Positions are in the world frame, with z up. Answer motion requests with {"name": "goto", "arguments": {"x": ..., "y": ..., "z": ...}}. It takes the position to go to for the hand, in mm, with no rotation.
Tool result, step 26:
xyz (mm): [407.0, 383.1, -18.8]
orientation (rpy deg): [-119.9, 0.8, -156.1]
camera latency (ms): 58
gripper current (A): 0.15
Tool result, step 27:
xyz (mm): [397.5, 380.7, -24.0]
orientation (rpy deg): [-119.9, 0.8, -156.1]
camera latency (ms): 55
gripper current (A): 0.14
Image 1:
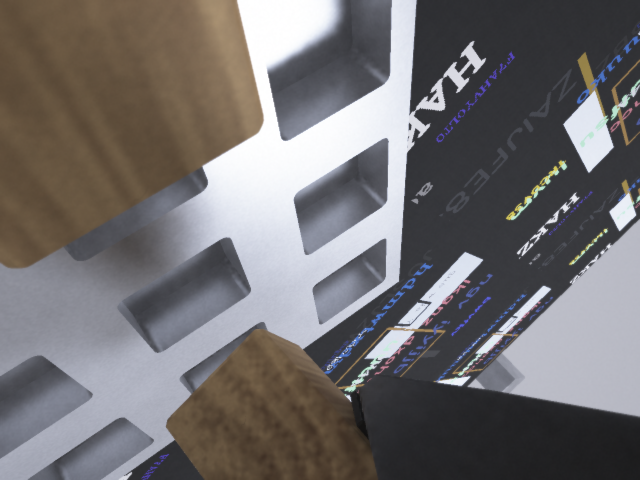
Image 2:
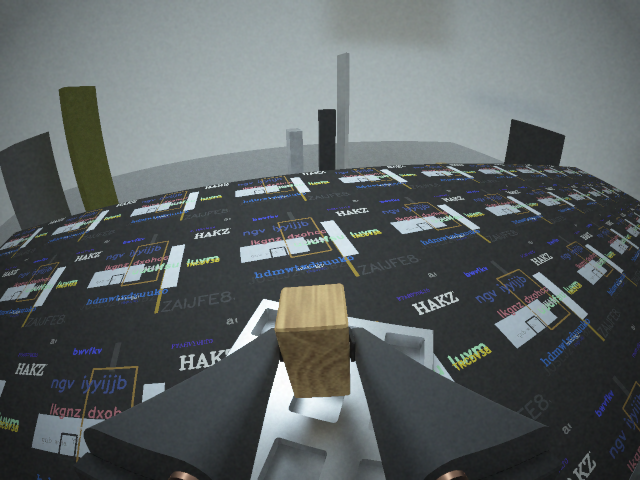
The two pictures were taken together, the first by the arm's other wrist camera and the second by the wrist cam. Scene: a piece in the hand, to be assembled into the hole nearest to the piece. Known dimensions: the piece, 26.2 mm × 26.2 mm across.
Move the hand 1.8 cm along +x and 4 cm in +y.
{"name": "goto", "arguments": {"x": 415.5, "y": 420.7, "z": -24.0}}
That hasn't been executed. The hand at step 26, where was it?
[407.0, 383.1, -18.8]
